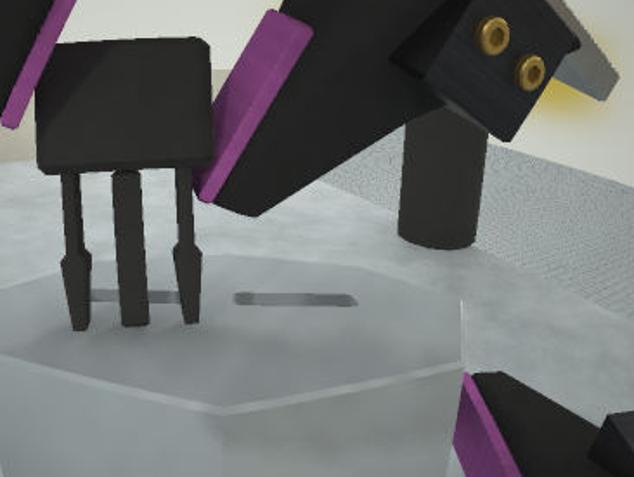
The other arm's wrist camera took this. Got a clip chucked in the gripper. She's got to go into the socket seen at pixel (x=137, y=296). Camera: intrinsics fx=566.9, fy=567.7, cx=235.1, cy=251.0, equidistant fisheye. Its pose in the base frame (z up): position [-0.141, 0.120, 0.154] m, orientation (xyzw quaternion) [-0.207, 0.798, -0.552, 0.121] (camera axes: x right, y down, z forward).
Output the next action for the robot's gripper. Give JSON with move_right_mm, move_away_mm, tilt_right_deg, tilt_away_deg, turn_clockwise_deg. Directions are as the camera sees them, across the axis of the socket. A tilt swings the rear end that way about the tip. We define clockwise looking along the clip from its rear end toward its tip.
{"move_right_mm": 0.2, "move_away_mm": 15.1, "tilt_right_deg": 3, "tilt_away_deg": -2, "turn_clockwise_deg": 9}
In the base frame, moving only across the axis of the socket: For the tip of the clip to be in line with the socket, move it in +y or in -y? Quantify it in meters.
-y, 0.0119 m
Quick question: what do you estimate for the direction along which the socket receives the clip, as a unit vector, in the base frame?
[-0.10, 0.16, -0.98]
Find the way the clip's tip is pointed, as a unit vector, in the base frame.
[-0.17, 0.16, -0.97]
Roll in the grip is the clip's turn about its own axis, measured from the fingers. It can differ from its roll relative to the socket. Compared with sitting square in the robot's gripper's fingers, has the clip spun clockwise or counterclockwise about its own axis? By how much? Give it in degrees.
clockwise, 20°
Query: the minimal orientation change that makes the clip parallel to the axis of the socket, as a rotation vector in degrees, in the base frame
[0, -4, -1]
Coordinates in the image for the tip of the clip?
(136, 321)
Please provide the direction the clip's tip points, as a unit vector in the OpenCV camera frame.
[0.04, 0.99, 0.14]
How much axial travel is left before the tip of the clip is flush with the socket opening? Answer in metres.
0.0006 m
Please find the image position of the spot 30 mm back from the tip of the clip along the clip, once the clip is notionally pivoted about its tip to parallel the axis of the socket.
(136, 78)
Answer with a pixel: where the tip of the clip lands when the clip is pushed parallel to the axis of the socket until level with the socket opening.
(136, 326)
